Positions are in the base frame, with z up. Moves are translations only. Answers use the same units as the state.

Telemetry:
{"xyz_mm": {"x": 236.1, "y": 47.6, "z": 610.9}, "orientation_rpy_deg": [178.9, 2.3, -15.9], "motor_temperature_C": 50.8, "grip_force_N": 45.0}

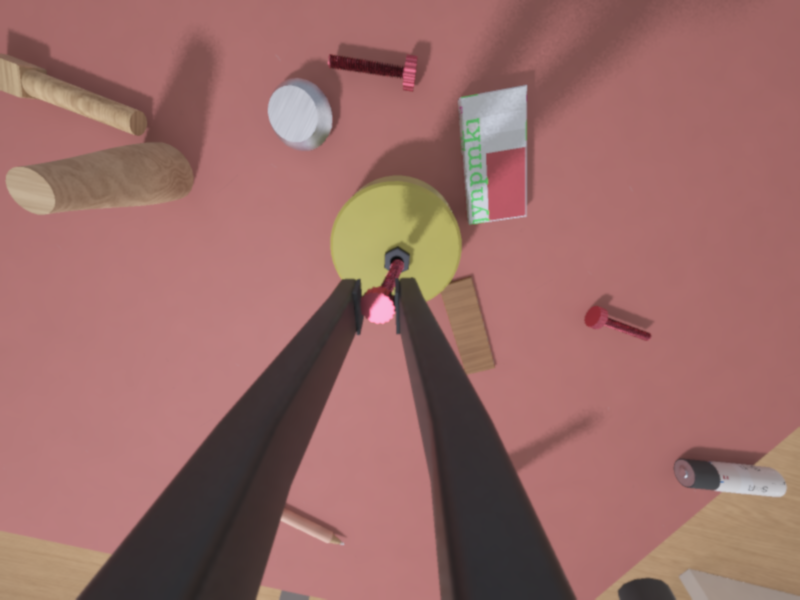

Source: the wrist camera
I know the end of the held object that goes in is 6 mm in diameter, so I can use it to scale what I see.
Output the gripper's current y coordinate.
47.6 mm
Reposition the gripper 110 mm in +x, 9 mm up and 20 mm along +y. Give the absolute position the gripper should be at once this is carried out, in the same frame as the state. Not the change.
{"x": 346.1, "y": 67.6, "z": 619.9}
